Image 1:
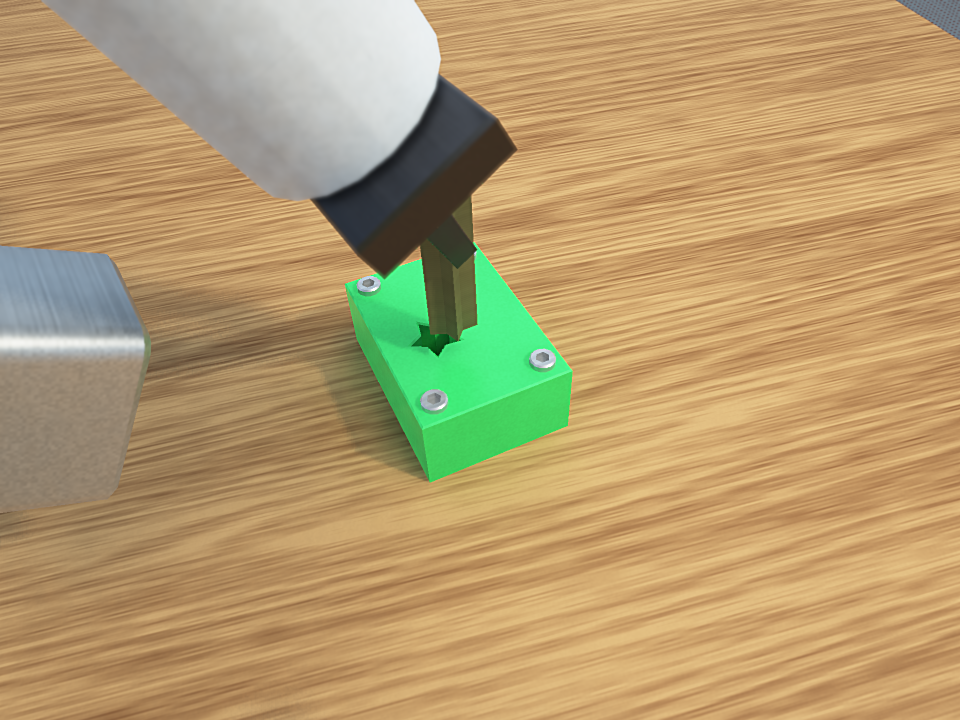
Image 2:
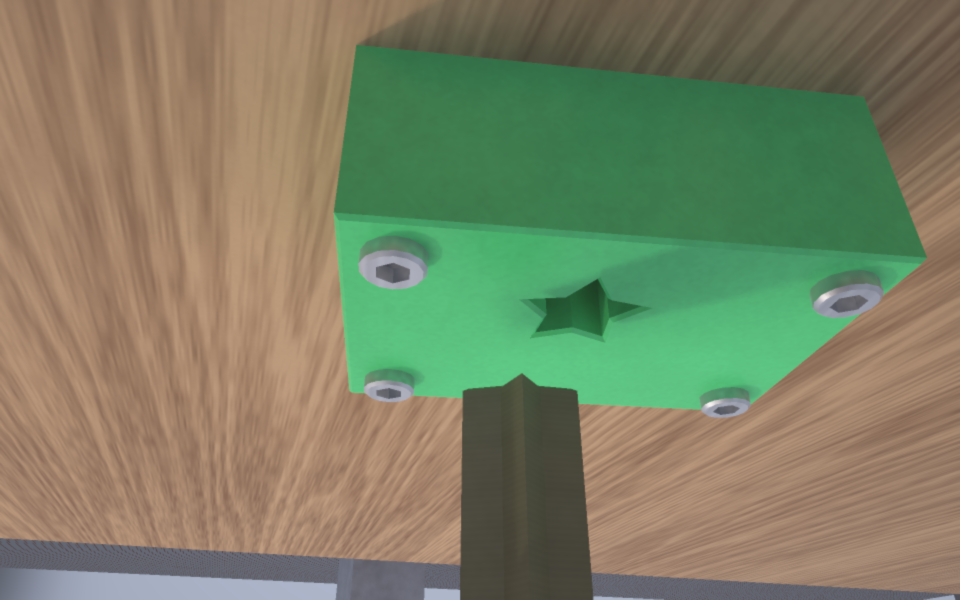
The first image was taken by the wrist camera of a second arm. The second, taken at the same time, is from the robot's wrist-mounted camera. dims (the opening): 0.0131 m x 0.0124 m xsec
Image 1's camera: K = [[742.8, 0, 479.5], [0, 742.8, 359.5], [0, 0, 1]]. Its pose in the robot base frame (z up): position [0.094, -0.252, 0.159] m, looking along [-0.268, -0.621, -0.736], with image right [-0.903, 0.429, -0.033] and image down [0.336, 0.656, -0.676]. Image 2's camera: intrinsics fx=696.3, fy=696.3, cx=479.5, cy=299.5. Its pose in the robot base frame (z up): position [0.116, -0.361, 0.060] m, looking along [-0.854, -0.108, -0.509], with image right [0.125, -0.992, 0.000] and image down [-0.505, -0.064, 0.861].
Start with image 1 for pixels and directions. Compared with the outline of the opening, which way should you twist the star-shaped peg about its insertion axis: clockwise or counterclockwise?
Twist it clockwise.
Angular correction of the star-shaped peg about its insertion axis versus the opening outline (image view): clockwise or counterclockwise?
clockwise
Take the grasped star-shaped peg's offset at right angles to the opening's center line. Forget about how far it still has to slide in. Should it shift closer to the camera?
No
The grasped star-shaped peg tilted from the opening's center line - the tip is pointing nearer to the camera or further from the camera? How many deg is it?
0°
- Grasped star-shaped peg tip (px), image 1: (452, 325)
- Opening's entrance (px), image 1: (435, 336)
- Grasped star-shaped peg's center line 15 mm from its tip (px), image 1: (448, 278)
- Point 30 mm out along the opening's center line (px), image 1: (425, 244)
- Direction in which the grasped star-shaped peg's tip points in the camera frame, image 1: [0.03, 0.68, 0.74]
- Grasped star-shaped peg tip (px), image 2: (519, 395)
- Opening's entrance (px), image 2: (580, 314)
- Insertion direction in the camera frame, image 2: [0.00, -0.86, 0.51]
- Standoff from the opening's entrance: 8.9 mm
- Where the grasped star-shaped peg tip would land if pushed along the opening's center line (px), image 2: (516, 321)
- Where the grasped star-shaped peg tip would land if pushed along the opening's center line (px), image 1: (454, 350)
